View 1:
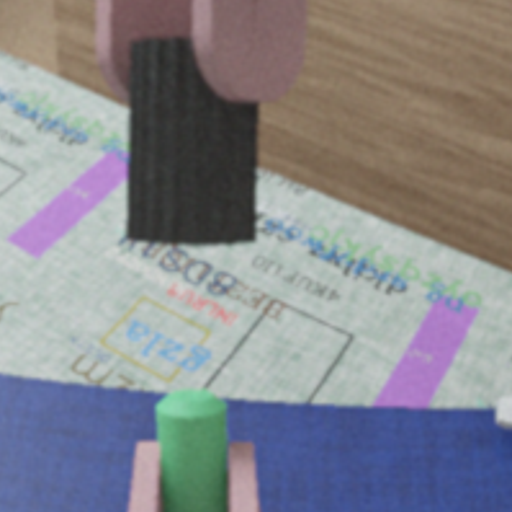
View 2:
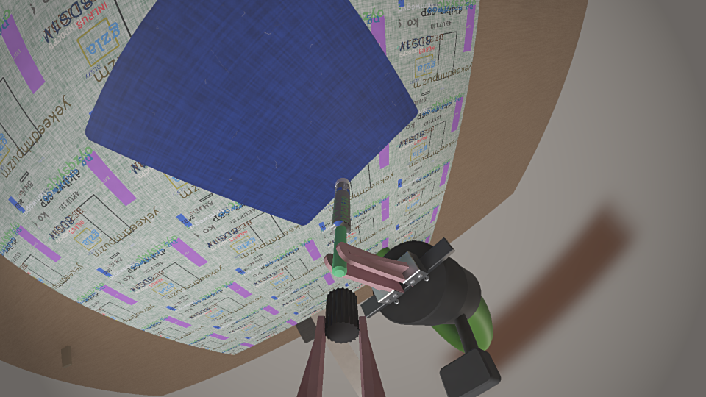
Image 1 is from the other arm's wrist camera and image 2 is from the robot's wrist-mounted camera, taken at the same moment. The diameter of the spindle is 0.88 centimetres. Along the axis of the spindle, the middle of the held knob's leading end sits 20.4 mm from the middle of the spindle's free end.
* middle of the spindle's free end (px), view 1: (191, 395)
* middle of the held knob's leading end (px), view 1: (190, 239)
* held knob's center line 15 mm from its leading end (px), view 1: (193, 116)
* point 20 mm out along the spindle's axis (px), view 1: (185, 241)
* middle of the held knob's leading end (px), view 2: (341, 298)
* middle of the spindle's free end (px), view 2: (339, 273)
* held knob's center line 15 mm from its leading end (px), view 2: (341, 319)
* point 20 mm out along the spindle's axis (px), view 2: (338, 297)
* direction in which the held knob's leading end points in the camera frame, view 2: [-0.04, -0.36, 0.93]
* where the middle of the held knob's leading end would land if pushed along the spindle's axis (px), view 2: (342, 273)
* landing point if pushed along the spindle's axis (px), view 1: (196, 398)
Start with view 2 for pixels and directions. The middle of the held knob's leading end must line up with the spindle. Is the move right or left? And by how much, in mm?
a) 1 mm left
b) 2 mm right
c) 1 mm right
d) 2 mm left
d
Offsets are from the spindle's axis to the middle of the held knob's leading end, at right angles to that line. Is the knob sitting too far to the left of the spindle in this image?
No
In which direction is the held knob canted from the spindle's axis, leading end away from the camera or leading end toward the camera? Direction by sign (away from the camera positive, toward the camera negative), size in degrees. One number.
3
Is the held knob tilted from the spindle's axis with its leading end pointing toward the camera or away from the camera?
away
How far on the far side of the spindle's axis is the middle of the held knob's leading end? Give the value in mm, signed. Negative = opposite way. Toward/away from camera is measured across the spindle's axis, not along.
0
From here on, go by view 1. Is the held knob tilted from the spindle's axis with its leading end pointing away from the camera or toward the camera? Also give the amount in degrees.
1° toward
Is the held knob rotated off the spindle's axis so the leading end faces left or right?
left
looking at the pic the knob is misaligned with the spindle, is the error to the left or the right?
to the right
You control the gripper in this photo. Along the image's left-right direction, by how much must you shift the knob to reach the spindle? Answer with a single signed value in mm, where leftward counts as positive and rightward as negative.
+1 mm
